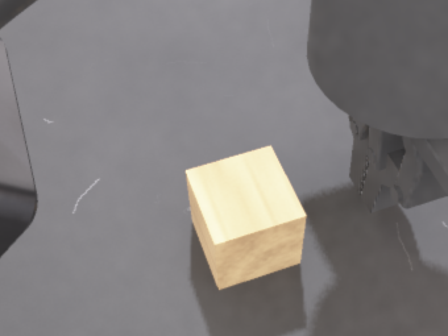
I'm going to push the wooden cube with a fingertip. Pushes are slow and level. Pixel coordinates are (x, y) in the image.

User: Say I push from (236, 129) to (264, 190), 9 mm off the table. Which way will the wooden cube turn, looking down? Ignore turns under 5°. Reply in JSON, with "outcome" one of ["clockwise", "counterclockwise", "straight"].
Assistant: {"outcome": "clockwise"}
